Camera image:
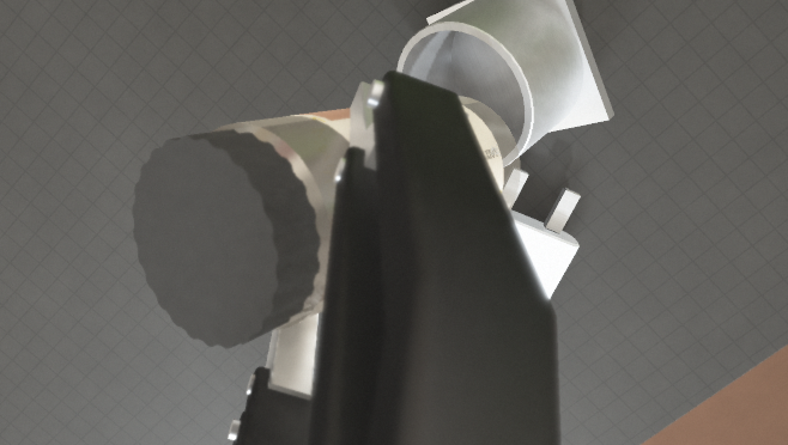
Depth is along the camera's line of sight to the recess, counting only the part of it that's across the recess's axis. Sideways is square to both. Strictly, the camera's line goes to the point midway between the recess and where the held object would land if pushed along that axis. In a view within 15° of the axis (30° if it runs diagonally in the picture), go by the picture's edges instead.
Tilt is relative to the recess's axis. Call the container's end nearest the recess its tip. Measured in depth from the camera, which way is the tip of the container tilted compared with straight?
Away from the camera

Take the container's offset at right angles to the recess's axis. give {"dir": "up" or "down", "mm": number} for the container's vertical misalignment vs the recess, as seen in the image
{"dir": "down", "mm": 16.4}

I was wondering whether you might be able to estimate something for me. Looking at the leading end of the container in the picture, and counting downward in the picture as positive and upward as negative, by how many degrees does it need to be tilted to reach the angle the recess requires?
-11°

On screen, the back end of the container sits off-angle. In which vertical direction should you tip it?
Down

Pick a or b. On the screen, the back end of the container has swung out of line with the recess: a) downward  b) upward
b
